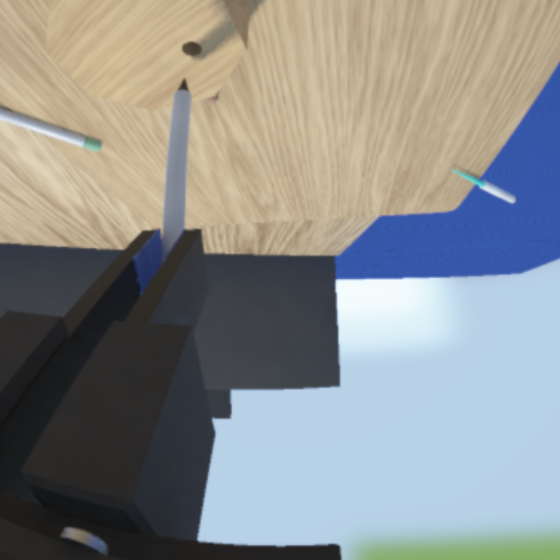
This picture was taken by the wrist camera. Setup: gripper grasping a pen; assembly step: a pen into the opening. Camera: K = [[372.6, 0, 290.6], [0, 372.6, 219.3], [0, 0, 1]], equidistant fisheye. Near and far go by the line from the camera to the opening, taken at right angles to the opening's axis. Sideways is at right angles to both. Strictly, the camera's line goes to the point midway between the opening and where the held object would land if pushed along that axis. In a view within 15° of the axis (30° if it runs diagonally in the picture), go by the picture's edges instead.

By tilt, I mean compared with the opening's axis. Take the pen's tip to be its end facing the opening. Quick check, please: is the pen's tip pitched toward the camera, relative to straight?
No
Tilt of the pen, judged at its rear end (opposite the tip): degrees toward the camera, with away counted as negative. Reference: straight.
2°
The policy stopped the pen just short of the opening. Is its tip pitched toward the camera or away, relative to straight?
Its tip is pitched away from the camera.
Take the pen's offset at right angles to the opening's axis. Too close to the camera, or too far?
Too far.
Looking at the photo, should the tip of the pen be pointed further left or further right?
It should be pointed further right.
